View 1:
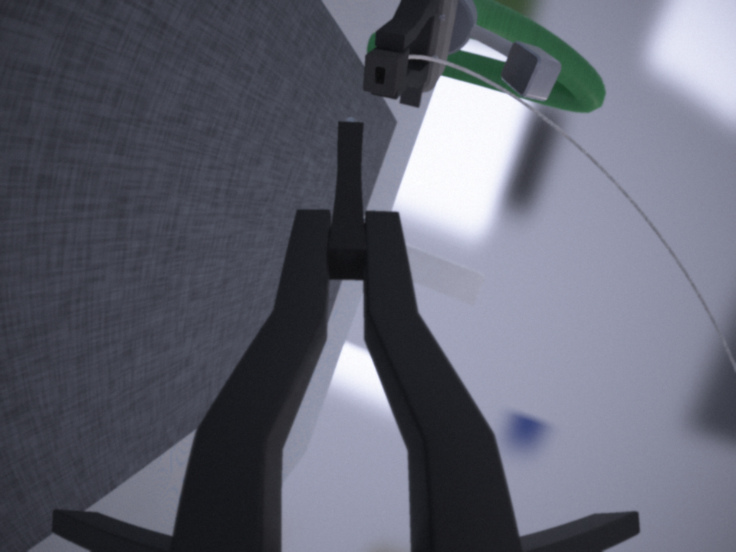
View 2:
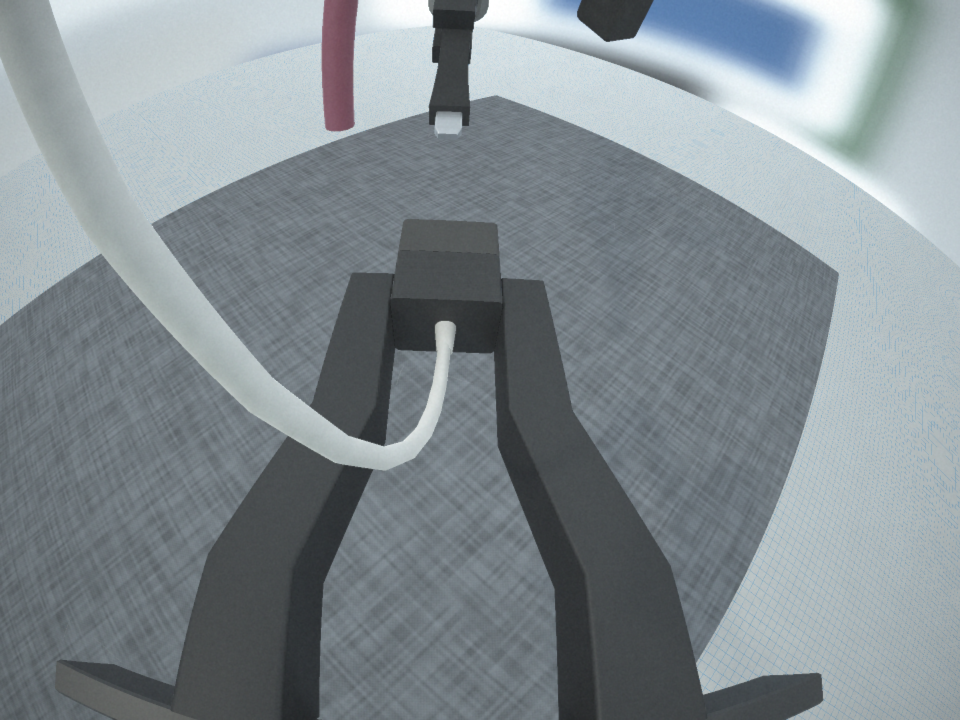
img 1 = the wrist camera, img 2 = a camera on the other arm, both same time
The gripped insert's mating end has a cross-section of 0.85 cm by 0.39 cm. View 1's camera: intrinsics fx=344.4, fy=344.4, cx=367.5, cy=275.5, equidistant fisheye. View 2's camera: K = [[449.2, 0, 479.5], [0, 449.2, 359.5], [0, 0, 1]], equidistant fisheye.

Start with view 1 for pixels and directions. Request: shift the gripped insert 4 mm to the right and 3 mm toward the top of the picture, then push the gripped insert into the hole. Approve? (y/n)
No. That move goes the wrong way. Tilt the gripped insert's rear end 21° to the left, pivoting on its tip. Move the gripped insert 4 mm to the left and 3 mm toward the top of the picture. Then slide it straight in.
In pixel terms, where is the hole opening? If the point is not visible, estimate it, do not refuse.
[379, 75]
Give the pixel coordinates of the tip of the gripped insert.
[350, 124]
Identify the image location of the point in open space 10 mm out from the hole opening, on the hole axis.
[373, 82]
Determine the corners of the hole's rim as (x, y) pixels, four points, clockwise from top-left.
[375, 66], [385, 67], [383, 84], [374, 83]
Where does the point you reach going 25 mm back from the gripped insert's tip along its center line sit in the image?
[349, 160]
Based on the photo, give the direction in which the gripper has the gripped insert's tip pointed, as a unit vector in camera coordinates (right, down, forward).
[-0.02, -0.82, 0.57]
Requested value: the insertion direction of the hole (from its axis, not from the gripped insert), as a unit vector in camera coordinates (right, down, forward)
[0.33, -0.76, 0.56]
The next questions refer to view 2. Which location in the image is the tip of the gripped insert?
[447, 136]
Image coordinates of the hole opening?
[449, 248]
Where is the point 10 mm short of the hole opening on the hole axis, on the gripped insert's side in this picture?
[450, 222]
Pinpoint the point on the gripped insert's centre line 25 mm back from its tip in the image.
[451, 86]
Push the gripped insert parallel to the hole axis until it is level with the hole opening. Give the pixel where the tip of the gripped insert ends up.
[439, 233]
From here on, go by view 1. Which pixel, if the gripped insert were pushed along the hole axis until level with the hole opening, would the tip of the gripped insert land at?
[387, 81]
